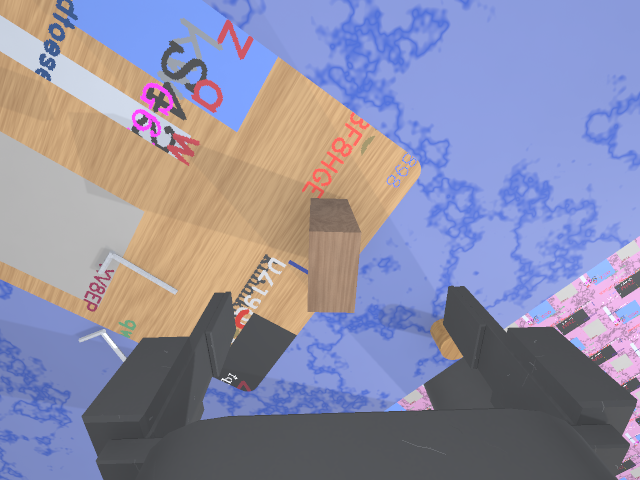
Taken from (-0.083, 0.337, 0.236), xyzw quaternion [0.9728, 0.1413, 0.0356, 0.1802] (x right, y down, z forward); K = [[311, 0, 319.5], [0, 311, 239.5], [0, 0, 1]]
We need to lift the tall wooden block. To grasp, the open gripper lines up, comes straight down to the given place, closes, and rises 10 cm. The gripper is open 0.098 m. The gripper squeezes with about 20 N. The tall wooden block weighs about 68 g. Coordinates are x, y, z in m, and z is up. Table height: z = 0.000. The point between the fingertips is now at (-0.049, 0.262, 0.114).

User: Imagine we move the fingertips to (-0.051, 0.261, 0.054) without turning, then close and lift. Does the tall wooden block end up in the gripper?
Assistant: Yes
